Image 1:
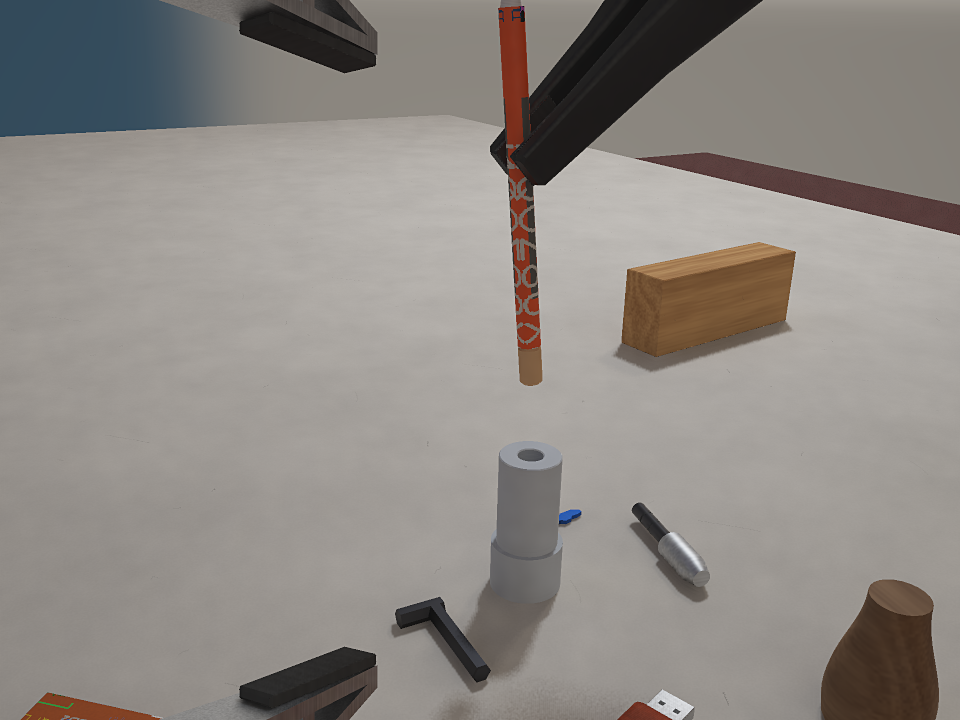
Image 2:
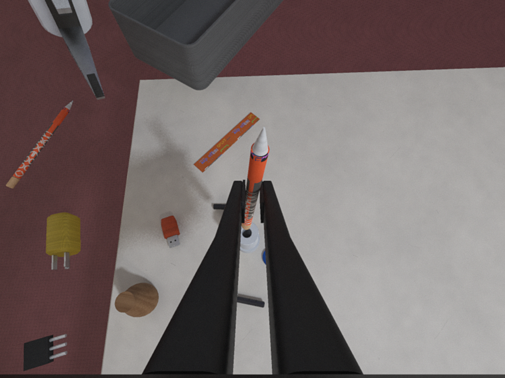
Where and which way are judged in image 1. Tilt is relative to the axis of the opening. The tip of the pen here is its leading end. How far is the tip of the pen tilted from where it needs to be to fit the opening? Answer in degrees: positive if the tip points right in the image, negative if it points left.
+5°

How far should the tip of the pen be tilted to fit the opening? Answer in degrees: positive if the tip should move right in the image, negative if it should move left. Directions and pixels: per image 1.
-5°

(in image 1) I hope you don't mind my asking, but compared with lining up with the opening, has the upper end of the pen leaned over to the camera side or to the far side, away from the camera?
Far side

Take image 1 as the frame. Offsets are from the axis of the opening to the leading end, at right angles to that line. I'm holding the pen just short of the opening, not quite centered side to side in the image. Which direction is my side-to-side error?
Leftward.

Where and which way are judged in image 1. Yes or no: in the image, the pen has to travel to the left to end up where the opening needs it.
No
